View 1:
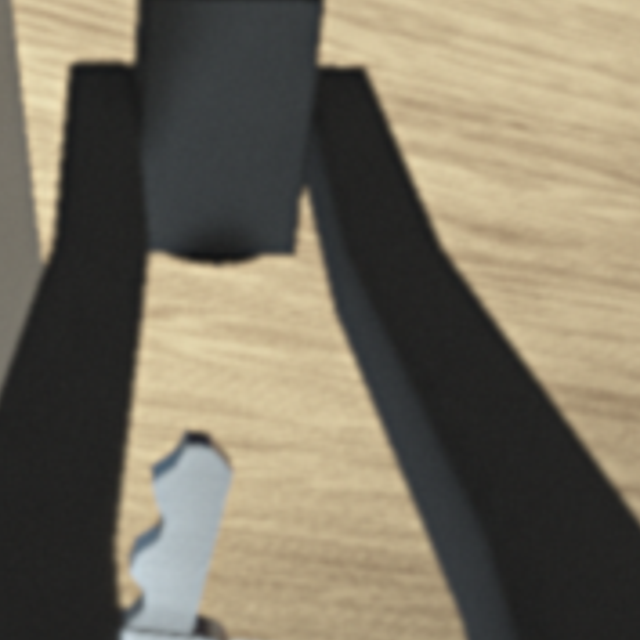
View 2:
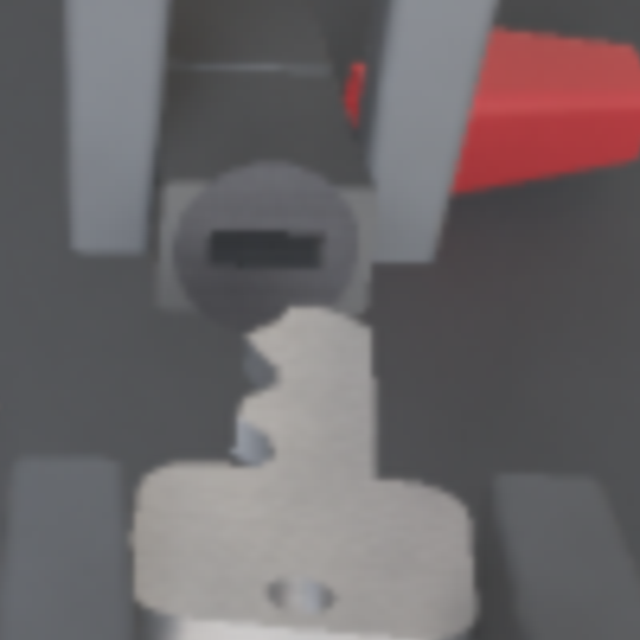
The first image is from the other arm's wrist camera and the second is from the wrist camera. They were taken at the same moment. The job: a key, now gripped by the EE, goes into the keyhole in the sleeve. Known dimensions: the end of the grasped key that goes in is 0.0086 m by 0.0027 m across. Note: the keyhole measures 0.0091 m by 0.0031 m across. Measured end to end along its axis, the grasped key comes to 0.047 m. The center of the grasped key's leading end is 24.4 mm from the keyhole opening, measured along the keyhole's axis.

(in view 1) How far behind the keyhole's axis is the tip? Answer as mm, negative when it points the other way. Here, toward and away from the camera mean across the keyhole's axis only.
-4.1
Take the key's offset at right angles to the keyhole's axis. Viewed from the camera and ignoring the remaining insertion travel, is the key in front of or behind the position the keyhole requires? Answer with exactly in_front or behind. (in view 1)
in_front
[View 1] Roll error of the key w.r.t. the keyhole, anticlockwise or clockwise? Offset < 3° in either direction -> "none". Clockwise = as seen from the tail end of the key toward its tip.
none
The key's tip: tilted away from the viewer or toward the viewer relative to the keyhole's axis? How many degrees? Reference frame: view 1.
away, 1.3°
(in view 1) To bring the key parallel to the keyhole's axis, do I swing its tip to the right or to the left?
left
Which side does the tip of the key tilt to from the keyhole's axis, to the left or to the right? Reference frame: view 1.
right
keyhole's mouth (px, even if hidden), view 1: (208, 226)
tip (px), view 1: (198, 438)
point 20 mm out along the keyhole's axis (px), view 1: (194, 381)
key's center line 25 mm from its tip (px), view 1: (156, 607)
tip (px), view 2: (307, 325)
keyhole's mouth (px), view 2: (266, 249)
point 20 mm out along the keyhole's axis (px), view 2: (292, 353)
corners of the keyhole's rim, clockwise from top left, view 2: (210, 229), (325, 233), (321, 269), (207, 265)
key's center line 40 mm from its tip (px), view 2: (297, 599)
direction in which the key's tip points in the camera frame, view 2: [0.16, -0.43, 0.89]
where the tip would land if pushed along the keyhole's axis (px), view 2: (274, 199)
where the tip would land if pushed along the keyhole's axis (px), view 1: (215, 249)
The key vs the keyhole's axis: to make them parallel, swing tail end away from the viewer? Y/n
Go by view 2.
yes
